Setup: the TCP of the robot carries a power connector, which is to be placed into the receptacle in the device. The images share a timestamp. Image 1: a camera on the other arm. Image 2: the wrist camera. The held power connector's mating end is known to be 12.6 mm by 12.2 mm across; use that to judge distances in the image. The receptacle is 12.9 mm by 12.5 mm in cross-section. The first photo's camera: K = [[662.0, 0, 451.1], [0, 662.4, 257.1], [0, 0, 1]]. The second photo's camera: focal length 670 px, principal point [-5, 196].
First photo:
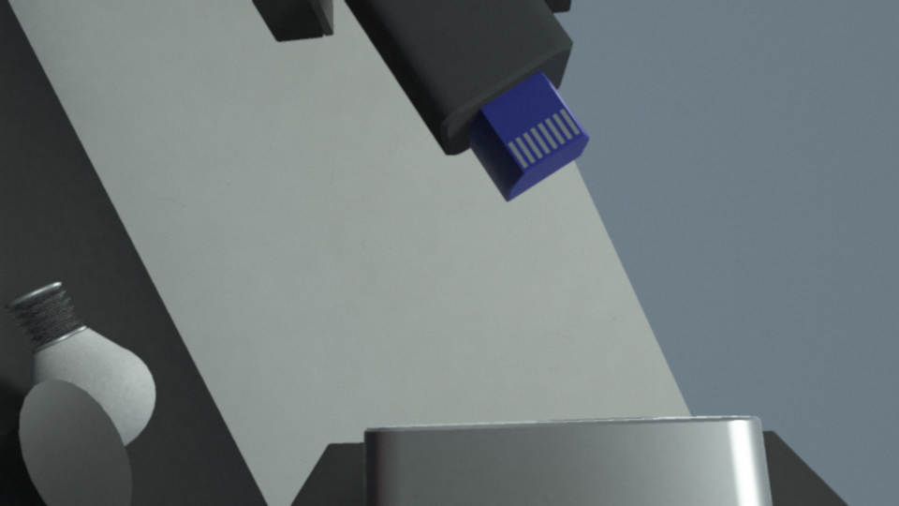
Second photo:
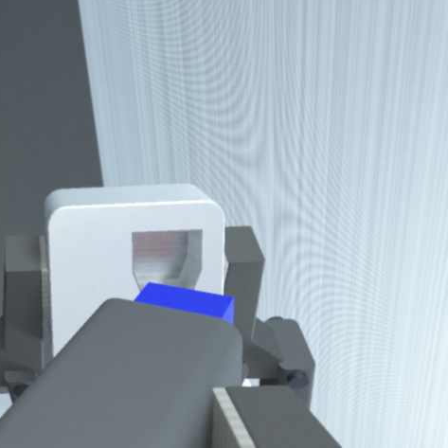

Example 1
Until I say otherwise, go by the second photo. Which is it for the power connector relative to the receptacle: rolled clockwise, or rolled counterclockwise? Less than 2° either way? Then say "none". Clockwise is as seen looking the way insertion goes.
none
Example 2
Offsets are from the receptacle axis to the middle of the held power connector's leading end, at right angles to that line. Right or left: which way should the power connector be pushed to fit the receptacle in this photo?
It should be pushed to the right.
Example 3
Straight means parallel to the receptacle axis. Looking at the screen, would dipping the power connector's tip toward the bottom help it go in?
Yes
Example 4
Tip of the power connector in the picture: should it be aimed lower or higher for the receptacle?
lower
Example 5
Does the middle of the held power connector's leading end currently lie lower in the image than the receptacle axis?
No
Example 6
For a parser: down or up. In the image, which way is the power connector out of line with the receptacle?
up
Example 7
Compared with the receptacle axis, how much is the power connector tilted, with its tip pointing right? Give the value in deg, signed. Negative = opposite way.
29.8
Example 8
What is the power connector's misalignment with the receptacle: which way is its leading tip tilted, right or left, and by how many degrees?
Right, 29.8 degrees
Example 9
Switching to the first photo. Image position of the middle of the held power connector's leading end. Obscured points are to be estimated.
[549, 167]
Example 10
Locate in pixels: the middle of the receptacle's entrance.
[596, 419]
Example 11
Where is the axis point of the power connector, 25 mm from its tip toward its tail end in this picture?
[443, 12]
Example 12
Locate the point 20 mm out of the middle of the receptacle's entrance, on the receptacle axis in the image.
[582, 249]
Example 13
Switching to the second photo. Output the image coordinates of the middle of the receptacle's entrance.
[166, 264]
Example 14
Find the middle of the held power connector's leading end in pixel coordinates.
[190, 326]
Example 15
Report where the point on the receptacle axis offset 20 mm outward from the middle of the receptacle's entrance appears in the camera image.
[193, 303]
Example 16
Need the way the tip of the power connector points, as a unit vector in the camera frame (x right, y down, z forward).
[0.53, -0.33, 0.78]
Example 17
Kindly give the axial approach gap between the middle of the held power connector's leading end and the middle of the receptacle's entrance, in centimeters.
3.13 cm
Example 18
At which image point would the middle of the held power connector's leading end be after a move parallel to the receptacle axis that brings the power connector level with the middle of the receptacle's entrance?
[149, 259]
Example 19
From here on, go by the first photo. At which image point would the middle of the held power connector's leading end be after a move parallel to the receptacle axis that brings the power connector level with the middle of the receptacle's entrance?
[566, 420]
